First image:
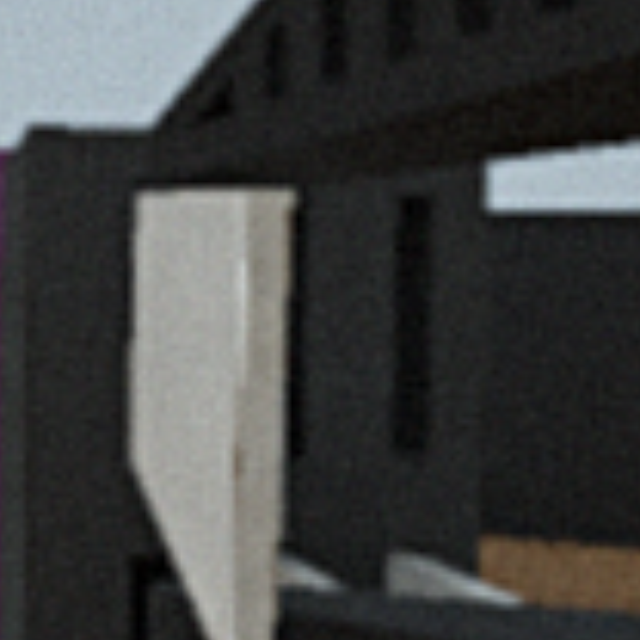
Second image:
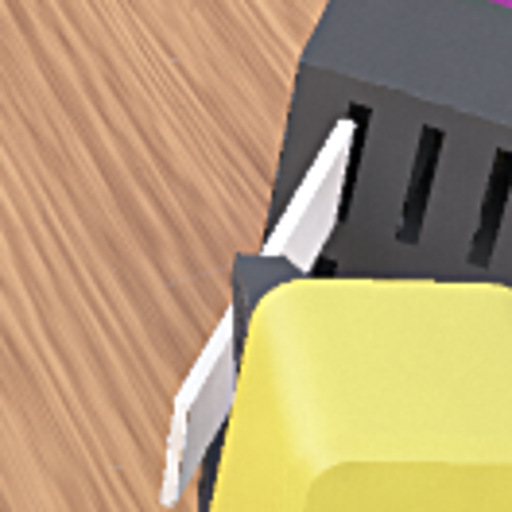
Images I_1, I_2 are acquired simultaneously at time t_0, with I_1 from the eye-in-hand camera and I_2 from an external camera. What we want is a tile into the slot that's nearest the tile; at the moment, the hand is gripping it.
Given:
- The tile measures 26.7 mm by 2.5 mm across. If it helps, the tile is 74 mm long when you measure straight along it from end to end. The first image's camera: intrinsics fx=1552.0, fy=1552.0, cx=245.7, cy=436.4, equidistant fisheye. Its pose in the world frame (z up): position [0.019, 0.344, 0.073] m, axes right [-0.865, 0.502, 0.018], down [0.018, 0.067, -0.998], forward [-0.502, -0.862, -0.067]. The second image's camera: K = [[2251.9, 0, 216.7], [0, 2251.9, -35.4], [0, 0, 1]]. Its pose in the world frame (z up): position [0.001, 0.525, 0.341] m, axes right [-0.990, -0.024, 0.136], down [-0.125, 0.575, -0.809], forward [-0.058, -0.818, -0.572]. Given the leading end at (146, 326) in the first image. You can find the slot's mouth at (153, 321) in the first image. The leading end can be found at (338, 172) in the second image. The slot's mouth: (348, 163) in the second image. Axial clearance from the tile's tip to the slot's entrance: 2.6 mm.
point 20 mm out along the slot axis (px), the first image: (191, 320)
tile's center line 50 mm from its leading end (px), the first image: (206, 386)
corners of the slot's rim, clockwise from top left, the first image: (135, 182), (176, 183), (172, 459), (130, 459)
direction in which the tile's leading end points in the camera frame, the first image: [-0.14, -0.15, 0.98]
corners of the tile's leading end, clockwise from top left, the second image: (341, 118), (354, 123), (334, 224), (322, 219)
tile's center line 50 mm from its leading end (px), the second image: (232, 355)
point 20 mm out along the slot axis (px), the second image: (318, 228)
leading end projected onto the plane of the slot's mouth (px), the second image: (341, 164)
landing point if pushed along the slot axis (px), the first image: (142, 326)

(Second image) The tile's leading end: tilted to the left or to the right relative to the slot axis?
right

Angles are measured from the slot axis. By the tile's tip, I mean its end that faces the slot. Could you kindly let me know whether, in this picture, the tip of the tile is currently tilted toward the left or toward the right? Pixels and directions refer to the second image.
The tip is tilted toward the right.

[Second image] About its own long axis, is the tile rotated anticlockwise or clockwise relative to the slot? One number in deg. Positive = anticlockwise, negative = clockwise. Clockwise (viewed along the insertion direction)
0

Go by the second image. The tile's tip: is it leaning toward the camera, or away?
toward

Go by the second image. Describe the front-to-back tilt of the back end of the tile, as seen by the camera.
Leaning away from the camera

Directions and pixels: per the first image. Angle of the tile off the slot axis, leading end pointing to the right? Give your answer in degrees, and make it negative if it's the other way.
5

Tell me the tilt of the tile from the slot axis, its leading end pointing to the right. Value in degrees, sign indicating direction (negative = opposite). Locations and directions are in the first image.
5
